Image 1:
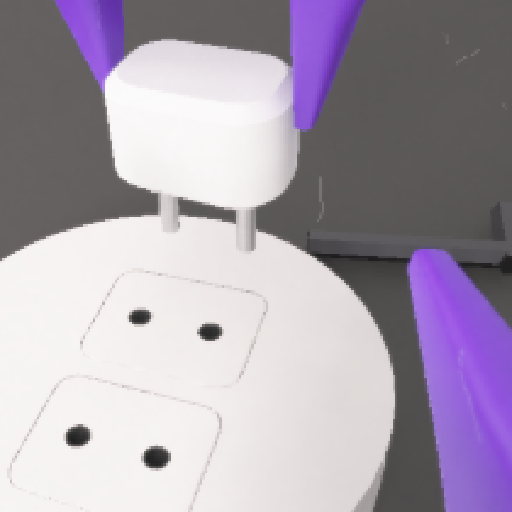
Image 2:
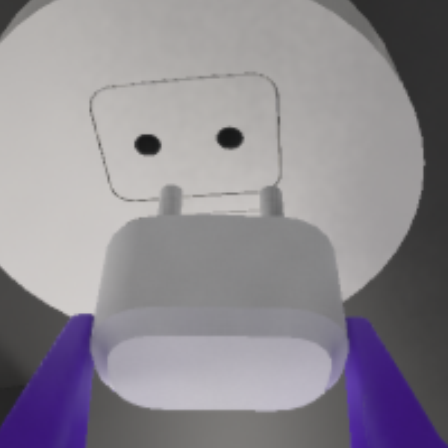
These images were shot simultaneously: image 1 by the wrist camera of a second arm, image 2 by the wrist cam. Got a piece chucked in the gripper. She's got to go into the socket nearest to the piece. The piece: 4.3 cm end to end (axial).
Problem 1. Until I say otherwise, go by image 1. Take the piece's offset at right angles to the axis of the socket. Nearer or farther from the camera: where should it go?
nearer
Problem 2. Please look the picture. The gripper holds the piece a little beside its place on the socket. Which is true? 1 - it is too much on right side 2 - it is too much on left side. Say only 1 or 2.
1
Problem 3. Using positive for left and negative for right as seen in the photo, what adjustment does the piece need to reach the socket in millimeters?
+9.5 mm
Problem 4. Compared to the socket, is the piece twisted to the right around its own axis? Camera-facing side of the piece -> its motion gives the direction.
No
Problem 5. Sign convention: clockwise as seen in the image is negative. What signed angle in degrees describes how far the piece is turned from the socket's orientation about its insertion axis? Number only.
-6
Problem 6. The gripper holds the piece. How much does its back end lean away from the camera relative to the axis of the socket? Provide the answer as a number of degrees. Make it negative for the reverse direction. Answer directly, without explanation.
0
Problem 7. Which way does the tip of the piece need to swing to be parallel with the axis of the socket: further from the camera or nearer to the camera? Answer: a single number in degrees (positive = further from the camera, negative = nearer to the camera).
0
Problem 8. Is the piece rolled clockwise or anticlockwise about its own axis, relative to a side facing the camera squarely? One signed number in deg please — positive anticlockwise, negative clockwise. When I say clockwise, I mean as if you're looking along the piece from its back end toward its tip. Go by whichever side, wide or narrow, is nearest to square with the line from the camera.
-25
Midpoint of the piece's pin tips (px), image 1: [208, 238]
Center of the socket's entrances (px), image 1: [174, 324]
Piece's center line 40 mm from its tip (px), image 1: [200, 83]
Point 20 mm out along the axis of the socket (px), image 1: [169, 266]
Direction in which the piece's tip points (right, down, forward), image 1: [0.10, 0.70, 0.70]
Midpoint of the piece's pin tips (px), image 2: [221, 191]
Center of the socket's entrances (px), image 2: [188, 141]
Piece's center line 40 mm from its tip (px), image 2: [219, 360]
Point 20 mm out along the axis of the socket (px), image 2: [184, 195]
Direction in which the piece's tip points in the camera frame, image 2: [0.00, -0.81, 0.59]
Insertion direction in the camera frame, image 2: [0.00, -0.81, 0.59]
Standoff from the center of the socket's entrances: 26.3 mm
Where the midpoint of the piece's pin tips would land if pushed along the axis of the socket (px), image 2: [222, 119]
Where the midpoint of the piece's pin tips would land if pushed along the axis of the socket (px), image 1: [211, 316]
